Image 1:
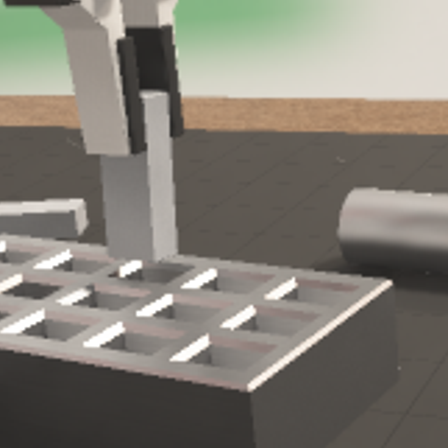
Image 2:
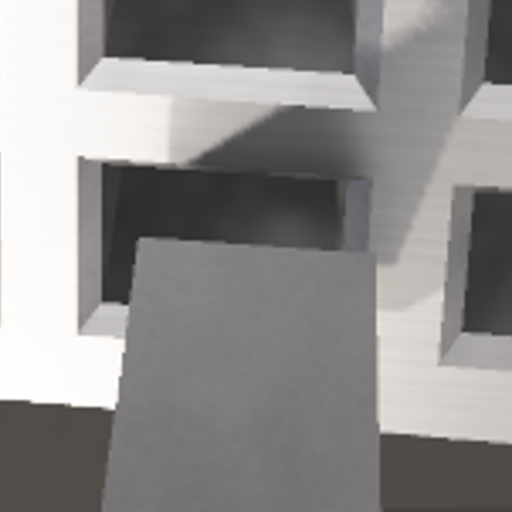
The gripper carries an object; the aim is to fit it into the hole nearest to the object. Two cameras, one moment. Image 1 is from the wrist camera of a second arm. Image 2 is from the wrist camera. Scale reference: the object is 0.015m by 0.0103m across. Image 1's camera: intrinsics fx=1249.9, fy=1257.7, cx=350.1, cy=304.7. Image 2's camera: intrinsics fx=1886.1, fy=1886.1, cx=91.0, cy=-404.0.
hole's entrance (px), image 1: [152, 271]
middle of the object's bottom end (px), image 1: [142, 256]
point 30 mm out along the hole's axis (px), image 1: [137, 160]
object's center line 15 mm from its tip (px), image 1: [139, 200]
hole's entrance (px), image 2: [220, 258]
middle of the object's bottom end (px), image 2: [255, 302]
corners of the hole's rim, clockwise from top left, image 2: [99, 177], [347, 196], [338, 338], [99, 318]
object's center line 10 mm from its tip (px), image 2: [248, 427]
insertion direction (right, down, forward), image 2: [0.11, -0.34, 0.93]
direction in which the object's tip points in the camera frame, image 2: [0.12, -0.42, 0.90]
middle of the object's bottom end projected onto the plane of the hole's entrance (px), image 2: [257, 262]
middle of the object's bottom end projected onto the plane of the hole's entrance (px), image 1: [144, 270]
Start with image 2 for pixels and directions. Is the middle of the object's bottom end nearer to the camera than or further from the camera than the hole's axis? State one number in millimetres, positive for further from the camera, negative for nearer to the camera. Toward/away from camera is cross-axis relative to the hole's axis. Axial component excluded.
0.0
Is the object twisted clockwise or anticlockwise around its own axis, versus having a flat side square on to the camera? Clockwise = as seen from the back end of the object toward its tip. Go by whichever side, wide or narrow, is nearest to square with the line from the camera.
anticlockwise
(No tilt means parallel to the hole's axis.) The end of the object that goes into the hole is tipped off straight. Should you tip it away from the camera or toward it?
away
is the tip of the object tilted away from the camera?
no
